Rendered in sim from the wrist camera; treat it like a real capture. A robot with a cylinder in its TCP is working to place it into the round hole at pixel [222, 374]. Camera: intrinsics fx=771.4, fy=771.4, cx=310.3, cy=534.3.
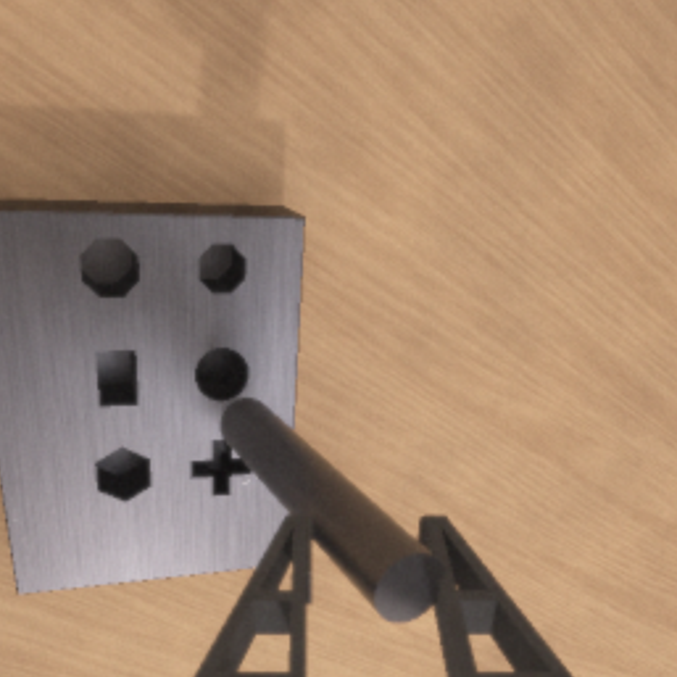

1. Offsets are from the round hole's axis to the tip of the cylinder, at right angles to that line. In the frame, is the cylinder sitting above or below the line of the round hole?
Below
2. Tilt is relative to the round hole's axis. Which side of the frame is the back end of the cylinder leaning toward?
Right
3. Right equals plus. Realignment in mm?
-3.2 mm
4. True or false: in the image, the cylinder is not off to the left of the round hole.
True
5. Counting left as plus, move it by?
3.2 mm
